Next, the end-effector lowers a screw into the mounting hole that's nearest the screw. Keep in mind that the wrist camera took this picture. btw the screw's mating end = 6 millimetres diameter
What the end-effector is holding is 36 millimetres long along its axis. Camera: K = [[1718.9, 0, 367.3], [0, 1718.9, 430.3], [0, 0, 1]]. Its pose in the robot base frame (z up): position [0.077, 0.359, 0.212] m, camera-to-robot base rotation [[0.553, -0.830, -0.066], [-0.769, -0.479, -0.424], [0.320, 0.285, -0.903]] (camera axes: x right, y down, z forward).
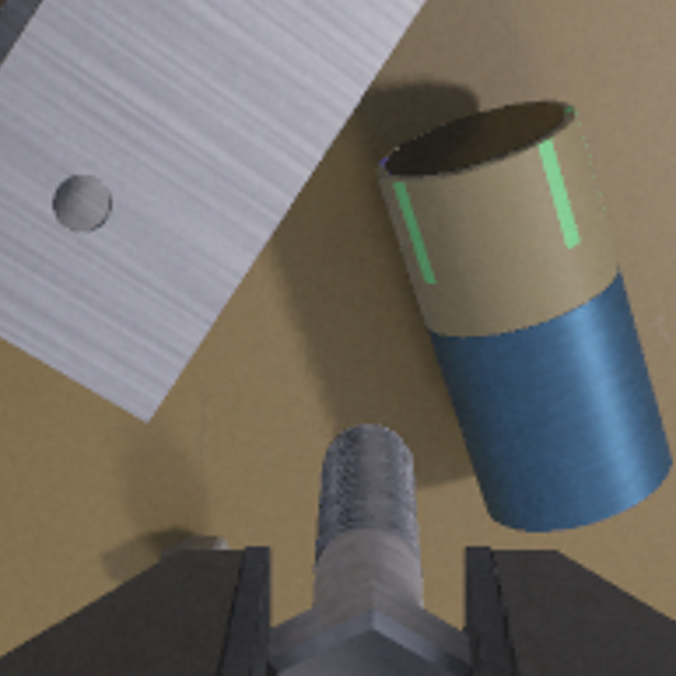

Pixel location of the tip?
(367, 465)
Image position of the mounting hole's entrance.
(82, 203)
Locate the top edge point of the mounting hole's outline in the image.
(81, 174)
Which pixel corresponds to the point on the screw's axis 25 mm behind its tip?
(367, 624)
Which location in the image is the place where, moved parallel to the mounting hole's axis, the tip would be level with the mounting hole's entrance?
(115, 225)
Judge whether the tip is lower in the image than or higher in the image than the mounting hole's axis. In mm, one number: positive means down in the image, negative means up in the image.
2.7
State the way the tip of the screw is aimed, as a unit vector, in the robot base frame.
[0.19, -0.26, -0.95]
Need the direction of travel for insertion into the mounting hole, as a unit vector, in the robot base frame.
[0.00, 0.00, -1.00]
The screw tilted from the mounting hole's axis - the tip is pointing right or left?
Right
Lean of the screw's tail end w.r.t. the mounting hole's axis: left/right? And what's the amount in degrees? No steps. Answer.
Left, 19 deg
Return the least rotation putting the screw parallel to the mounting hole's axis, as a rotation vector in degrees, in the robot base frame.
[15, 11, 0]
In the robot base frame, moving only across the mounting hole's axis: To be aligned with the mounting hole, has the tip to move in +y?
Yes
